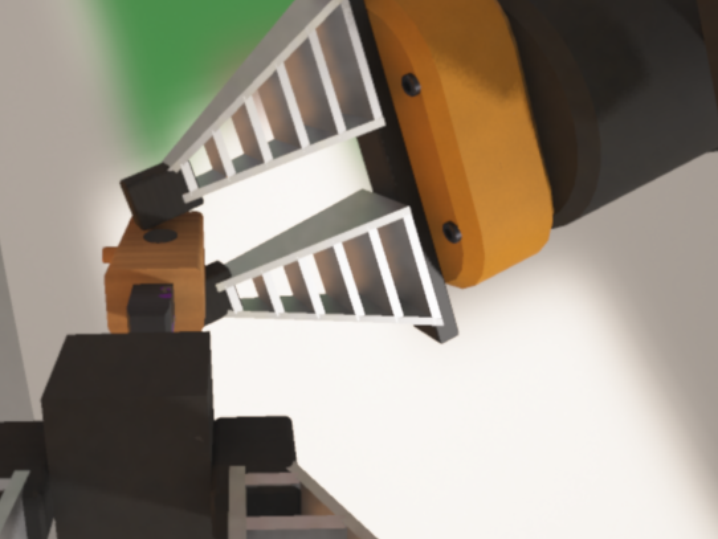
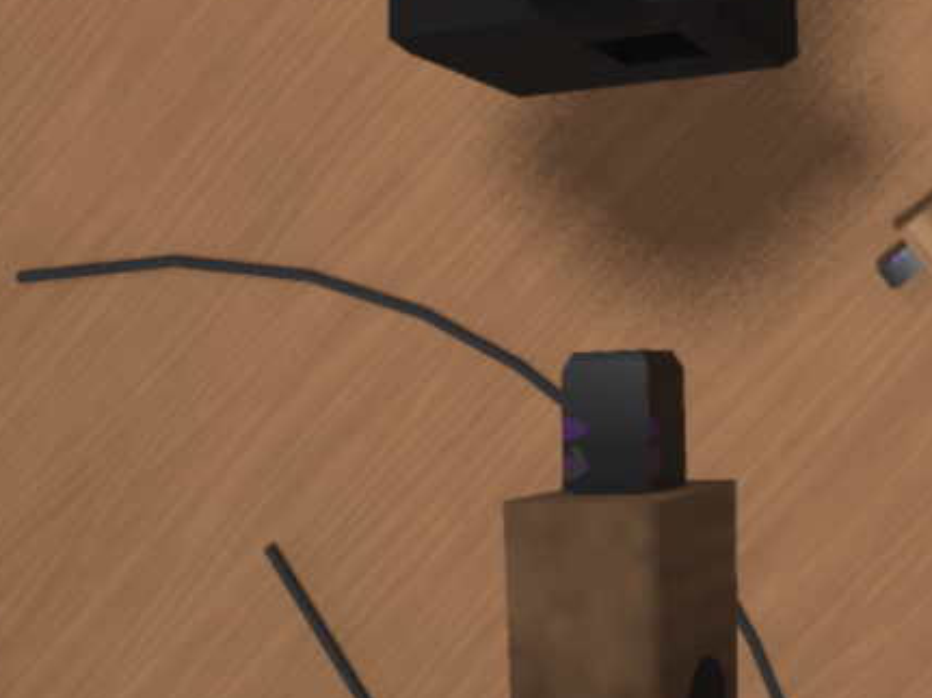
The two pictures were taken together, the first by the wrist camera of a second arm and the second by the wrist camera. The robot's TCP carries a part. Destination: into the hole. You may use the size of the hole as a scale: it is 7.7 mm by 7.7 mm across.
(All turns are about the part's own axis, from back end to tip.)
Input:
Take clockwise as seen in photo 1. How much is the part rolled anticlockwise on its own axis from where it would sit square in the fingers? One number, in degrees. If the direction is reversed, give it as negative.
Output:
-17

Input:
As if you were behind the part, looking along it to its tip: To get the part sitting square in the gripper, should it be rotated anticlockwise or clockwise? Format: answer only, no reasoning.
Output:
clockwise

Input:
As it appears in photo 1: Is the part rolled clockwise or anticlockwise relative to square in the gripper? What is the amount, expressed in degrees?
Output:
17° clockwise
